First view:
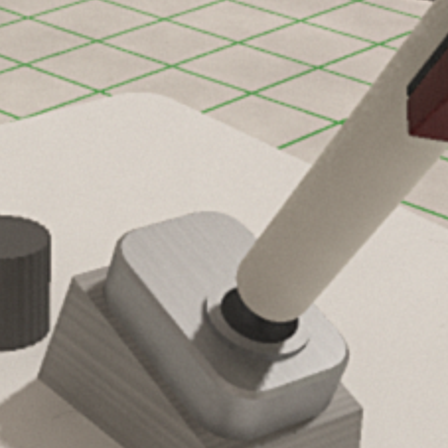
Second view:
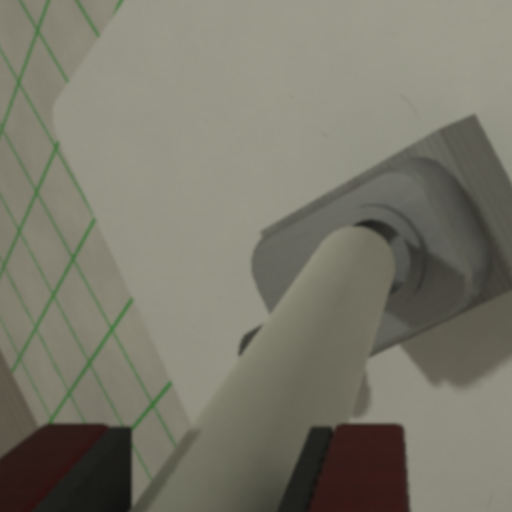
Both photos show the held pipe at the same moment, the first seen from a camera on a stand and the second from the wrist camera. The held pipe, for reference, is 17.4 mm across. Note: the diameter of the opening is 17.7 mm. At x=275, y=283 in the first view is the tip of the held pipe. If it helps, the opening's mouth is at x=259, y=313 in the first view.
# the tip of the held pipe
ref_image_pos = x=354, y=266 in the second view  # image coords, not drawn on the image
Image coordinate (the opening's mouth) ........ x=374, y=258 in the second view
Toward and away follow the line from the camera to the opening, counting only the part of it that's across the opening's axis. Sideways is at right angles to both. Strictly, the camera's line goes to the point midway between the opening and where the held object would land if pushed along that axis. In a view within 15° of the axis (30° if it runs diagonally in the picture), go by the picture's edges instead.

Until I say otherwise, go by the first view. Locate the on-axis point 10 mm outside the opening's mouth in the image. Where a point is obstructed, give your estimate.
x=272, y=281
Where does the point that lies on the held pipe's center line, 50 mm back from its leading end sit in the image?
x=361, y=176
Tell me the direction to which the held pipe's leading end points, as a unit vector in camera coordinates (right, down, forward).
[-0.23, 0.44, 0.87]
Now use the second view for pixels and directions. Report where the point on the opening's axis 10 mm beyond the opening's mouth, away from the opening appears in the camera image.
x=352, y=271
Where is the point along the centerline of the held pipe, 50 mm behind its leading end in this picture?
x=310, y=356
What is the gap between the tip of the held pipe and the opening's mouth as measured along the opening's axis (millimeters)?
9.4 mm
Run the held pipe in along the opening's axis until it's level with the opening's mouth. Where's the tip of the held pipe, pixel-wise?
x=374, y=254
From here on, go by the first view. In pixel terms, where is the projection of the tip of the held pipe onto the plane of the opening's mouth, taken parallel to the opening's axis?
x=263, y=314
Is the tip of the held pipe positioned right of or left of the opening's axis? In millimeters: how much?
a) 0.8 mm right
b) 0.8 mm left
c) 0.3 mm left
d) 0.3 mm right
a
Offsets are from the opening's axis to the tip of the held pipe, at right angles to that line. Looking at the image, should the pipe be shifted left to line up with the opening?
Yes
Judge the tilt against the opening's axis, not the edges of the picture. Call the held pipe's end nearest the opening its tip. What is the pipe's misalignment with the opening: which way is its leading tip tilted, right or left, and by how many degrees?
Left, 9 degrees
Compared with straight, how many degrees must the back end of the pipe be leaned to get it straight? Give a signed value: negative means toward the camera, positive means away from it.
+19°
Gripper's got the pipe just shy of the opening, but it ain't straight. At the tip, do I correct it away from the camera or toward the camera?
Toward
